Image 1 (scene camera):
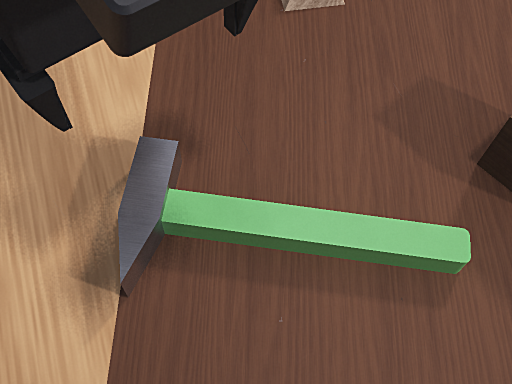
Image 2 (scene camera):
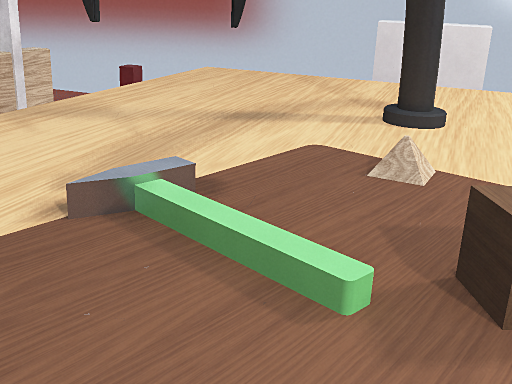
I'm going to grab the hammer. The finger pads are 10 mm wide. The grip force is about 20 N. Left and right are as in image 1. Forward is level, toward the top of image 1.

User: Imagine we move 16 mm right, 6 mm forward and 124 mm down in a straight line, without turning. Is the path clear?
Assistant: No.
